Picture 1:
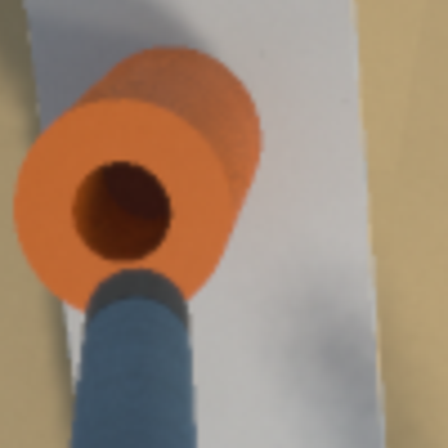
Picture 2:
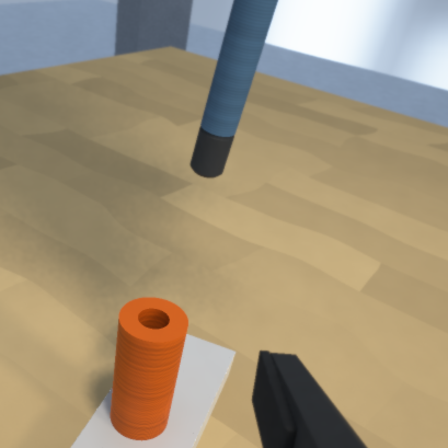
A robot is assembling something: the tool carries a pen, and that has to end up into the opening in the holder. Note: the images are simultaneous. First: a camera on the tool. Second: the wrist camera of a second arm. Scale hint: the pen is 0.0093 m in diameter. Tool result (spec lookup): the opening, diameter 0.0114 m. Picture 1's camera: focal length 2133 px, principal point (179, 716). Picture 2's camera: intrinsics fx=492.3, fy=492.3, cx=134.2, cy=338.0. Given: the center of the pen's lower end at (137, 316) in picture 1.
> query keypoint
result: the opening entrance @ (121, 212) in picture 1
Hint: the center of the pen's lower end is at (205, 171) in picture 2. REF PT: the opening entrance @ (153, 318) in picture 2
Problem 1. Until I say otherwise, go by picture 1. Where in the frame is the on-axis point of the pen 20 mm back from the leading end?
(135, 379)

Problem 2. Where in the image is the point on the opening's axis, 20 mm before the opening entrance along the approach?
(98, 246)

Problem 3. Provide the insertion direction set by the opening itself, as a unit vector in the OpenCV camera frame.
[0.10, -0.40, 0.91]

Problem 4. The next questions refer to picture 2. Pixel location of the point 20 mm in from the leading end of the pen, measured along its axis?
(227, 96)

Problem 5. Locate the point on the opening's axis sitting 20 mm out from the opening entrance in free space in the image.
(160, 271)

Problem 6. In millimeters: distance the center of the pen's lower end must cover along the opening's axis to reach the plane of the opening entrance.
56.2 mm

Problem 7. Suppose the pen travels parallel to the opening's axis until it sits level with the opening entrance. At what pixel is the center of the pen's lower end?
(175, 326)

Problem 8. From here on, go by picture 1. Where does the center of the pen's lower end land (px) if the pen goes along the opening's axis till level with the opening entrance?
(195, 205)

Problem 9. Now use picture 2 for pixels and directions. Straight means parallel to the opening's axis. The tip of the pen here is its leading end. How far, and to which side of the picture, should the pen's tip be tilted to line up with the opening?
5.2° to the right

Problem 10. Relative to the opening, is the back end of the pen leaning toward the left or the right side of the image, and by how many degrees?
Toward the right side, 5.2 degrees

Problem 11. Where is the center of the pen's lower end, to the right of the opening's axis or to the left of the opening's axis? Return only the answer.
right

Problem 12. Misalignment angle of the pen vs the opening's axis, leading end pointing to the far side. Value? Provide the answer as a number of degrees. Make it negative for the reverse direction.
3.9

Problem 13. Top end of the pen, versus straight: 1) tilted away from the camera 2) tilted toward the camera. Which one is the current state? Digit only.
2

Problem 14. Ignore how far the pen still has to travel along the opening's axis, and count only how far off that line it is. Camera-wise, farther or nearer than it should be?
Nearer
